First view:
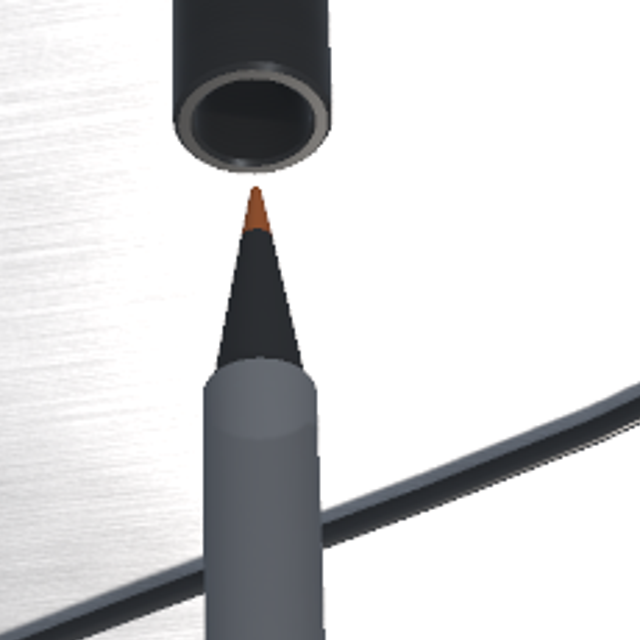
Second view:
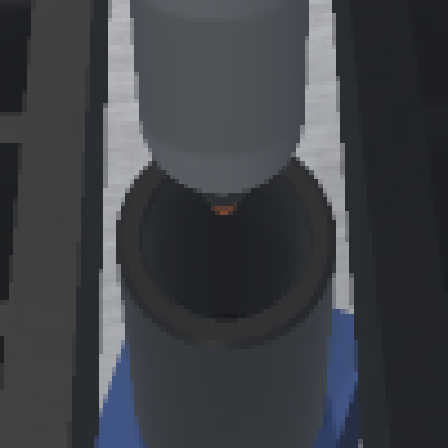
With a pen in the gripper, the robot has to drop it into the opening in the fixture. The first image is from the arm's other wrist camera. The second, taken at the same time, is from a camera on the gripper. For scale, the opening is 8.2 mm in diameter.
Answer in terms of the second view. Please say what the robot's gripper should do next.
It's lined up and straight, so slide it straight in.
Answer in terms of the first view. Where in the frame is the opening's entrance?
(253, 123)
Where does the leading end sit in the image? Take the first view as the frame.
(255, 190)
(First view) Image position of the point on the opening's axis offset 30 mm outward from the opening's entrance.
(260, 471)
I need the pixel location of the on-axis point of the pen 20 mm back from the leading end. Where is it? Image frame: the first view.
(260, 423)
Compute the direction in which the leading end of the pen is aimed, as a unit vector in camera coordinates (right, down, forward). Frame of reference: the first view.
[-0.01, -0.88, 0.47]
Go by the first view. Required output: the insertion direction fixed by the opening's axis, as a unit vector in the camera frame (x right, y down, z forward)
[-0.01, -0.88, 0.47]
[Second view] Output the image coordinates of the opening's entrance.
(226, 238)
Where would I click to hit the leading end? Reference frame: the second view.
(223, 208)
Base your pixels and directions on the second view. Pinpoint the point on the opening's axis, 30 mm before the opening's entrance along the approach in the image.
(222, 74)
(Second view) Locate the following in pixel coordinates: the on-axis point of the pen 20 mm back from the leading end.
(221, 98)
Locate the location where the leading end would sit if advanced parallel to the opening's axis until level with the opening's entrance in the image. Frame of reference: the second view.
(224, 238)
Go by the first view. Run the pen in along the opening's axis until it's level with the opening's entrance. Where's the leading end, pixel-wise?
(254, 123)
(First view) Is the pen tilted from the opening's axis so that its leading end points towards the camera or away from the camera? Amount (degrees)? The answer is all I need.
0°
